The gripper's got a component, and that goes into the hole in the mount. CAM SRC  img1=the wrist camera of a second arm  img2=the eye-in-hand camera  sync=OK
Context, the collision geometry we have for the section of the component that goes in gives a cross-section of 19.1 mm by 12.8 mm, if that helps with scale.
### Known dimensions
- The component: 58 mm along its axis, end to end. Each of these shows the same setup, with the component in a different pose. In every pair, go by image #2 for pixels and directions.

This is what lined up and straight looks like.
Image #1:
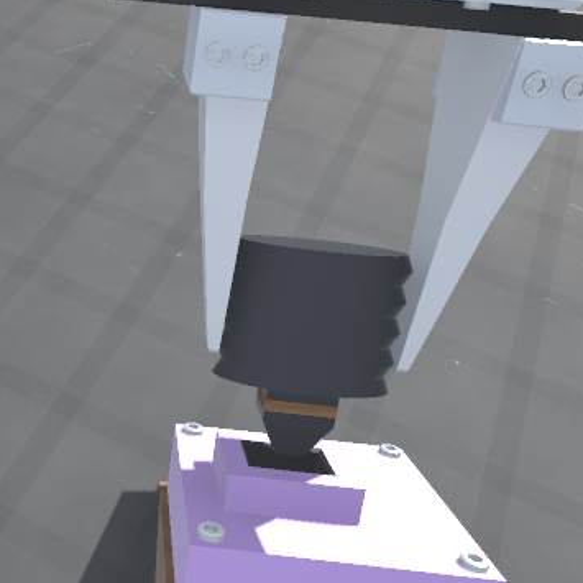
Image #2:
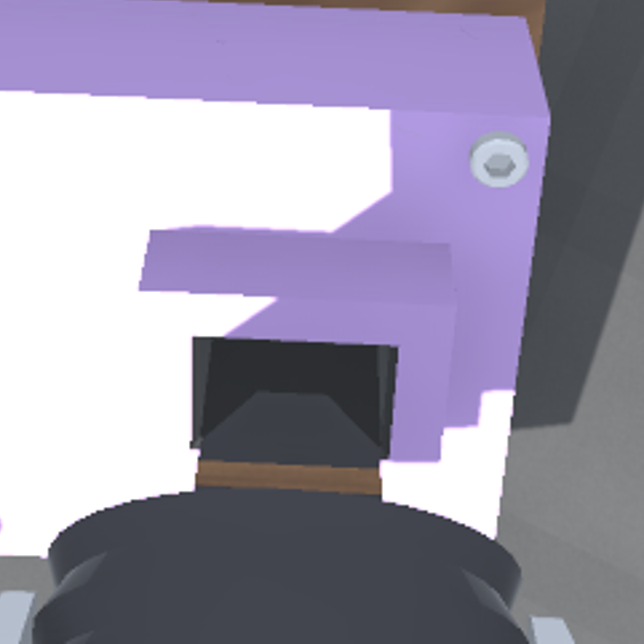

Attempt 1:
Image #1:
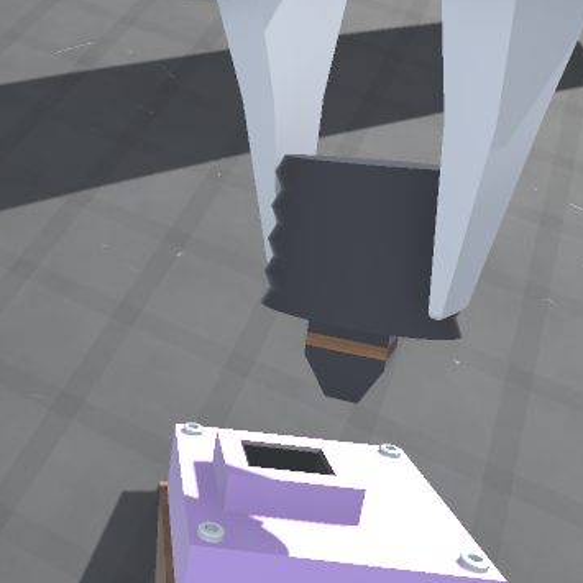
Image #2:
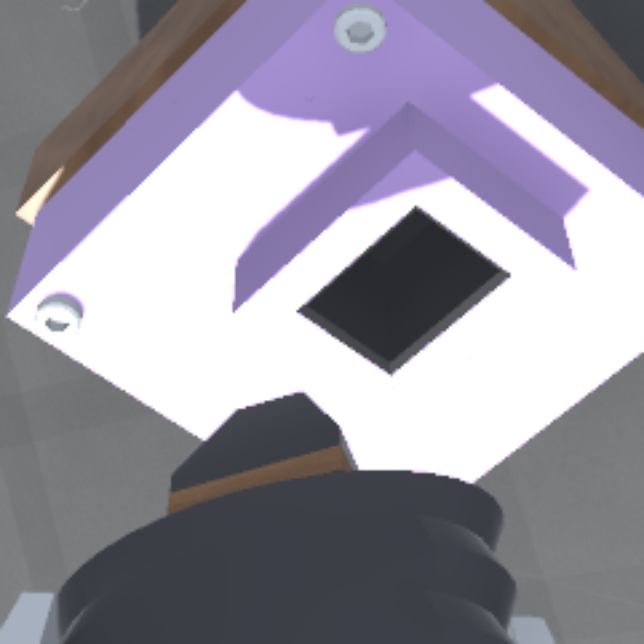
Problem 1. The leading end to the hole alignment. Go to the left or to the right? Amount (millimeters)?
16.0 mm right
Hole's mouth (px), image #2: (403, 293)
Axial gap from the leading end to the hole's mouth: 24.7 mm

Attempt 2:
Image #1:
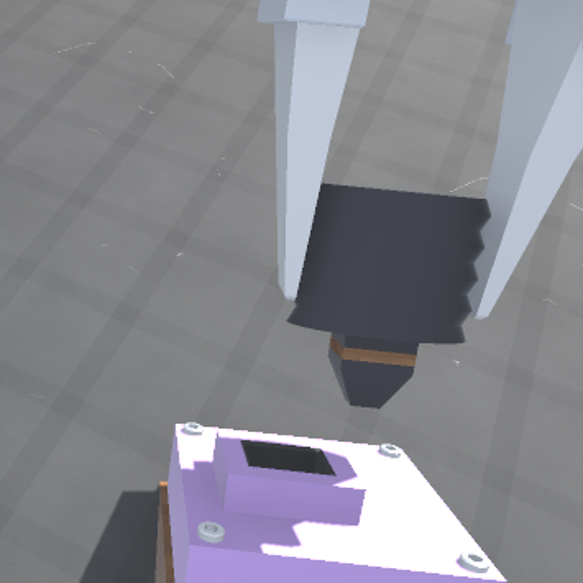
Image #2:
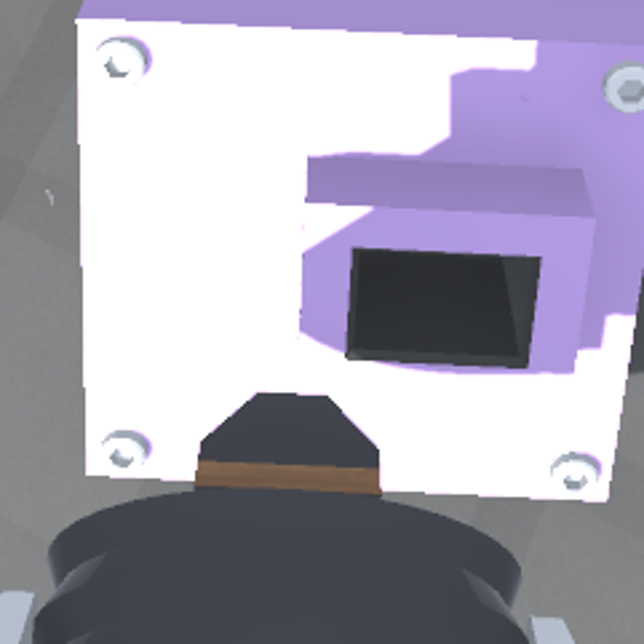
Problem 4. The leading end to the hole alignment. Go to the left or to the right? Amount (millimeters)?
18.5 mm right
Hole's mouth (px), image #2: (441, 309)
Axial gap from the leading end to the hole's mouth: 17.5 mm
